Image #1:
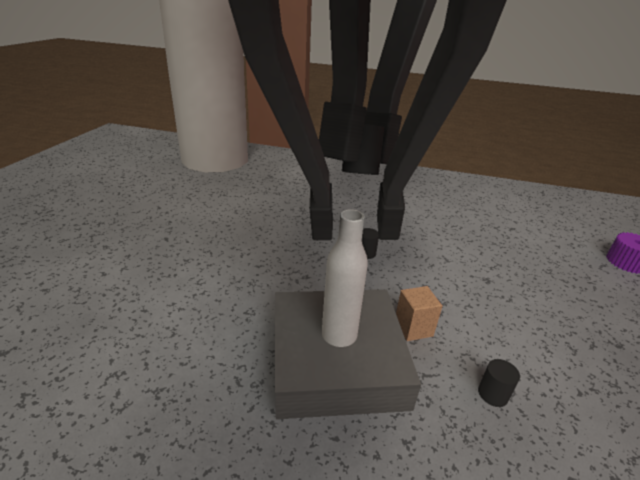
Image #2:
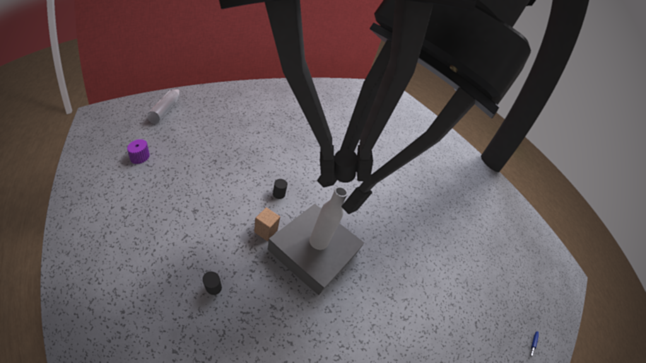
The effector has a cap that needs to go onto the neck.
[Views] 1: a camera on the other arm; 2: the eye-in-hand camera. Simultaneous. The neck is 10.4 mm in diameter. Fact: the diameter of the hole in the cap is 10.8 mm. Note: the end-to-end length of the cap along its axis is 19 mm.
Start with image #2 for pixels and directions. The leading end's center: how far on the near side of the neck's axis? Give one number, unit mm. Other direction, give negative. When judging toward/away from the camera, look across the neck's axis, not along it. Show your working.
Image #2: leading end at (345, 173), neck at (341, 191)
Image #1: leading end at (360, 173), neck at (352, 215)
Let g be the gap along the axis, d the offset away from image #2's camera, and s the offset to the right in image #2
s ≈ -2.5 mm
In image #2 it looks 12.5 mm out along the axis: 0.73 g + 0.68 d + 0.01 s = 12.5
In image #1 it looks 17.3 mm out along the axis: 0.87 g - 0.42 d - 0.26 s = 17.3
Solving: g = 18.5 mm, d = -1.4 mm
So: 1.4
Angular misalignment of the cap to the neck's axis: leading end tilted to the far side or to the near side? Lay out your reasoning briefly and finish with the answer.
Leading end at (345, 173)
10 mm back along its center line: (345, 165)
If it were straight, that would be at (349, 163)
The difference has a component of 2.8 px to the near side
At about 0.89 px/mm, that's 2.8 / 0.89 = 3.1 mm
Its top leans asin(3.1 / 10) = 18° that way, so its leading end points to the far side
So: far side
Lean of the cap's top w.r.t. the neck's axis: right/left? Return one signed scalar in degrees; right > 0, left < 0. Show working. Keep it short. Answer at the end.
Leading end at (345, 173)
10 mm back along its center line: (345, 165)
If it were straight, that would be at (349, 163)
The difference has a component of 2.8 px left
At about 1.48 px/mm, that's 2.8 / 1.48 = 1.9 mm
Its top leans asin(1.9 / 10) = 11° that way, so its leading end points right
So: -11
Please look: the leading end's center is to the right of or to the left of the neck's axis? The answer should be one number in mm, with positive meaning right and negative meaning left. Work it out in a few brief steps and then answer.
Leading end at (345, 173), neck at (341, 191)
Gap along the axis ≈ 18.4 mm
Pushed straight on, it lands at (337, 191)
Its miss has a component of 3.3 px left
Scale that way ≈ 1.33 px/mm
Offset = 3.3 / 1.33 = 2.5 mm
So: -2.5
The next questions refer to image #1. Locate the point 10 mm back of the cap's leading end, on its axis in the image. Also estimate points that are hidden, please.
(362, 148)
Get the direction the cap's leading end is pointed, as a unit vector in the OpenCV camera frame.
[-0.08, 0.97, 0.21]
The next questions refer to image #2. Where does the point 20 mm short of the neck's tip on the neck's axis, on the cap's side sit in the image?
(349, 172)
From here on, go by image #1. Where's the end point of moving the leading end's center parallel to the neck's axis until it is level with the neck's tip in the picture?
(355, 212)
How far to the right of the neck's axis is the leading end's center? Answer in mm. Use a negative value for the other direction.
1.3
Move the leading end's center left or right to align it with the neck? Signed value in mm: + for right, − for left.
-1.3
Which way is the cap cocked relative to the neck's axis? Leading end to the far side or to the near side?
near side
